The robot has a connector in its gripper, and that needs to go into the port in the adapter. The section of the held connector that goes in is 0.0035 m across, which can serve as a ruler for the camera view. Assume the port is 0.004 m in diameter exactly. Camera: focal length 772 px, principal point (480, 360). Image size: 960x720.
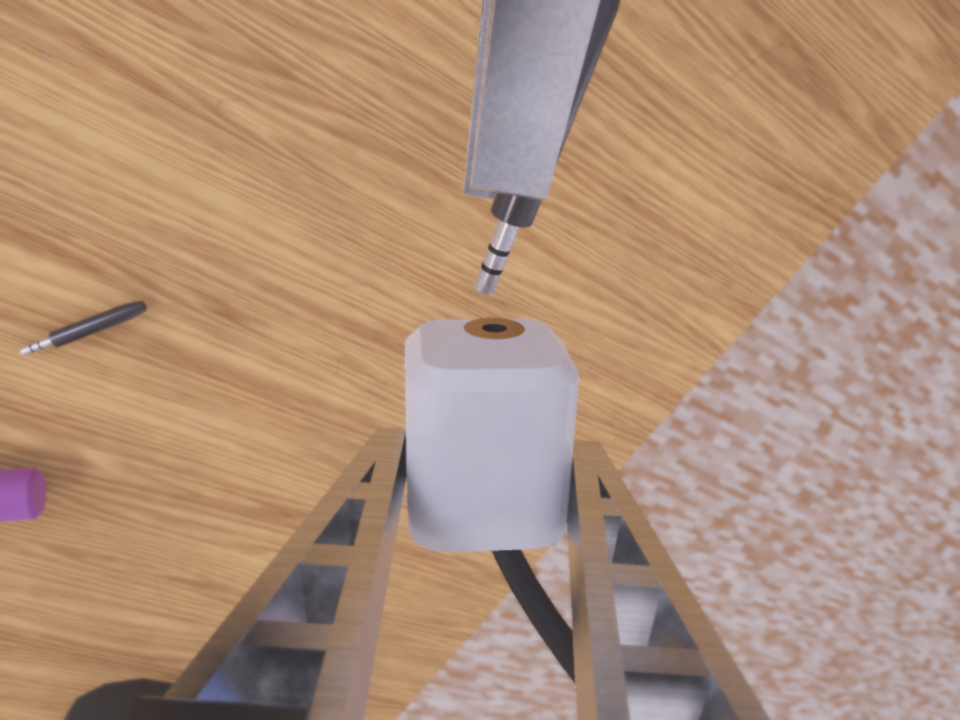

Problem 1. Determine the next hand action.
Swing the connector's back end 17.0° left and 12.2° away from the camera, pivoting on its tip. Move the connector 2 mm right and 9 mm towards the camera. Then guide it straight in.
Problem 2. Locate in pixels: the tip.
(483, 290)
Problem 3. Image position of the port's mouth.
(494, 328)
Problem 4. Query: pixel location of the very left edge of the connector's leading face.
(476, 288)
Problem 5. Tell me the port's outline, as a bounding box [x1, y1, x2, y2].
[481, 323, 507, 332]
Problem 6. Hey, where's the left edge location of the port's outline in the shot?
(481, 327)
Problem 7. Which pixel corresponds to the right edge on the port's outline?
(507, 328)
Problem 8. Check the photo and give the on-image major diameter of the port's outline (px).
26 px
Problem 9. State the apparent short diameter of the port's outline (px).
9 px
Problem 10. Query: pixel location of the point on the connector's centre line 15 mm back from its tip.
(513, 210)
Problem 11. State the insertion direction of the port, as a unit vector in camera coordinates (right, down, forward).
[-0.03, 0.92, 0.39]
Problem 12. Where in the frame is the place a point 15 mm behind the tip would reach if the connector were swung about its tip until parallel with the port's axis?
(485, 199)
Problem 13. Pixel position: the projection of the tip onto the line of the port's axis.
(494, 308)
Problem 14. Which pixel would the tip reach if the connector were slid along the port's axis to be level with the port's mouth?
(482, 309)
